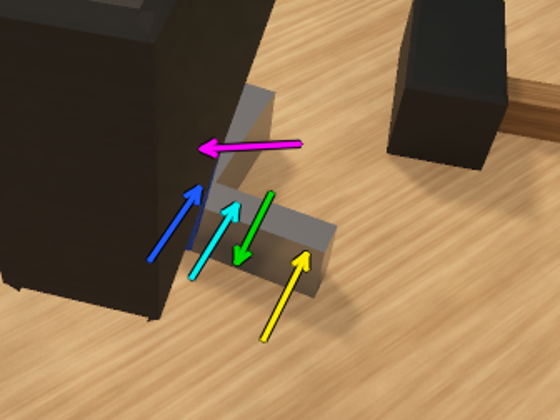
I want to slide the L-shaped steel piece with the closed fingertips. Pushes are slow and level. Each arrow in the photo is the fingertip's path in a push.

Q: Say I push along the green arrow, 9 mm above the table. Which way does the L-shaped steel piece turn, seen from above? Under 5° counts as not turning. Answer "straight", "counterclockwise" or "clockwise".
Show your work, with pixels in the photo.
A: The push goes from [271, 193] to [236, 262].
In the photo, it goes mostly down.
The center of mass is at [238, 191]. Projected to the push's height, it's at [237, 202].
The push's line passes right of the center of mass.
Pushing down, right of the center of mass, turns it clockwise.
Answer: clockwise
